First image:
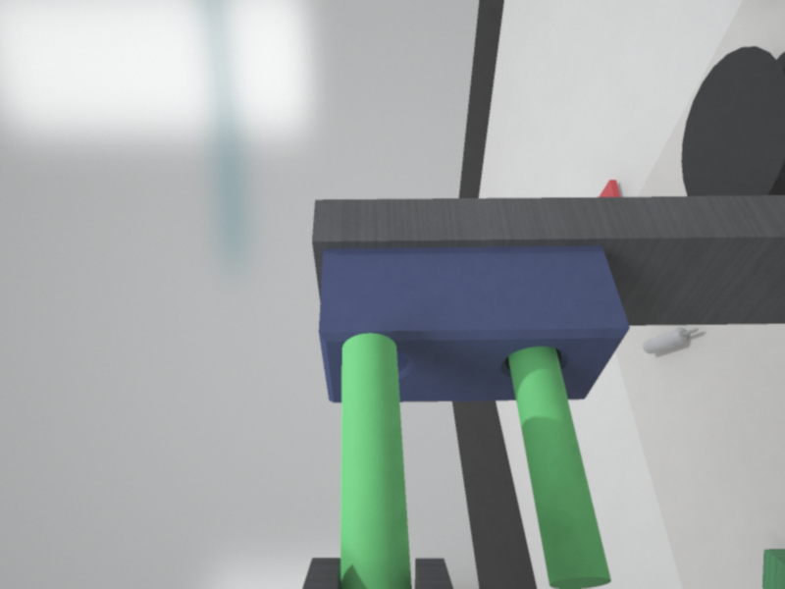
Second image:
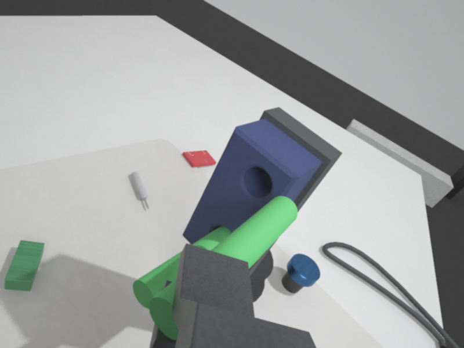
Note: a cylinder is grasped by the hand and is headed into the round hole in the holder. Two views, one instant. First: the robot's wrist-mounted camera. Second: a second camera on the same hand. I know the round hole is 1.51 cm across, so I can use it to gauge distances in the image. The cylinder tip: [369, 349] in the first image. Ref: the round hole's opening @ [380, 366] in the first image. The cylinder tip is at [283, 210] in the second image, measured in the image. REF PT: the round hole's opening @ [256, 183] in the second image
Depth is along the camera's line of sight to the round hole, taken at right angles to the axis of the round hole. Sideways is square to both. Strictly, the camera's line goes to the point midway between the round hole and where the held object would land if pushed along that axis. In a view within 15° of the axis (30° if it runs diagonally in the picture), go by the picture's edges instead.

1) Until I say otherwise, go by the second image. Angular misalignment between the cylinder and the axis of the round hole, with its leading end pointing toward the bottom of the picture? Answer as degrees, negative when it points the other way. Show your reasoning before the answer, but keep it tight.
Leading end at [283, 210]
50 mm back along its center line: [214, 274]
If it were straight, that would be at [209, 266]
The difference has a component of 9.5 px toward the bottom of the picture
At about 3.32 px/mm, that's 9.5 / 3.32 = 2.9 mm
Its back end leans asin(2.9 / 50) = 3° that way, so its leading end points toward the top of the picture
Final answer: -3

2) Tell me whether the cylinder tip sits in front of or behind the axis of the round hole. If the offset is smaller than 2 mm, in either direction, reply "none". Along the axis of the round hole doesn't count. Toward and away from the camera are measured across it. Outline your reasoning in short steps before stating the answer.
The second image: leading end at [283, 210], round hole at [256, 183]
The first image: leading end at [369, 349], round hole at [380, 366]
Let g be the gap along the axis, d the offset away from the second image's camera, and s the offset downward in the second image
s ≈ 16.2 mm
In the second image it looks -4.6 mm out along the axis: 0.59 g + 0.81 d - 0.07 s = -4.6
In the first image it looks -3.9 mm out along the axis: 0.86 g + 0.18 d - 0.47 s = -3.9
Solving: g = 6.2 mm, d = -8.8 mm
Final answer: In front
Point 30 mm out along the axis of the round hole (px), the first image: [382, 477]
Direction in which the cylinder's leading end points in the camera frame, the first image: [-0.03, -0.76, 0.64]
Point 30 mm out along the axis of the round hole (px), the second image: [216, 205]
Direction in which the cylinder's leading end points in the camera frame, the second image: [0.56, -0.32, 0.77]
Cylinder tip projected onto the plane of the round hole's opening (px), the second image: [289, 205]
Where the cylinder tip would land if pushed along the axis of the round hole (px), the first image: [369, 327]

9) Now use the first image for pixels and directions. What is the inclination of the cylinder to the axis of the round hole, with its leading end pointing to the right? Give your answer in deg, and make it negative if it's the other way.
-1
